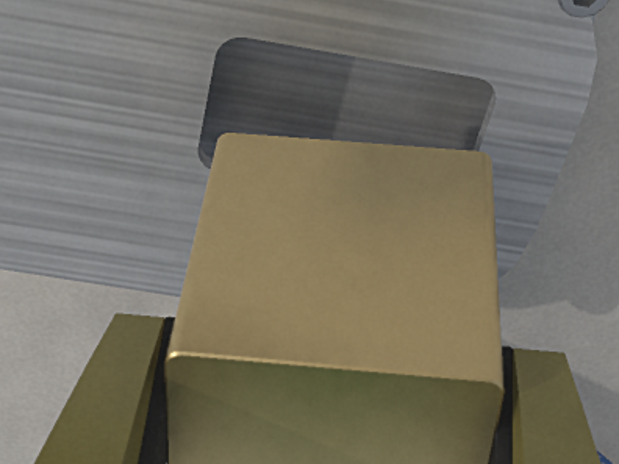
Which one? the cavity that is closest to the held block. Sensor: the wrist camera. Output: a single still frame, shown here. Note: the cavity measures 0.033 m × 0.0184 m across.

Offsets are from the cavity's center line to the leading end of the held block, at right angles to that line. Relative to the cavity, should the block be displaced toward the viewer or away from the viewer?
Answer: Toward the viewer

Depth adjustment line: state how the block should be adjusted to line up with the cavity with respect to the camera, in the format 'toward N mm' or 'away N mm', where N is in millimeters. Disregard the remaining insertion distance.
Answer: toward 2 mm

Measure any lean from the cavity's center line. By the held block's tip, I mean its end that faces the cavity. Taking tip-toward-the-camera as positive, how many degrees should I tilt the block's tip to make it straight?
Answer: 2 degrees

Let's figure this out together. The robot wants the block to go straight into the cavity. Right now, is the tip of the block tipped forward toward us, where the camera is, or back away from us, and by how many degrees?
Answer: Back away from us, 2 degrees.

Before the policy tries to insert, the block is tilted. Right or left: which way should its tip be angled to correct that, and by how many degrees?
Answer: Left, 5 degrees

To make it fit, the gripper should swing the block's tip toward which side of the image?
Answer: Left

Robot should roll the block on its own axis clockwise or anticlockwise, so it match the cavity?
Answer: clockwise

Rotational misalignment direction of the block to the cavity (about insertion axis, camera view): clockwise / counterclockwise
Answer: counterclockwise
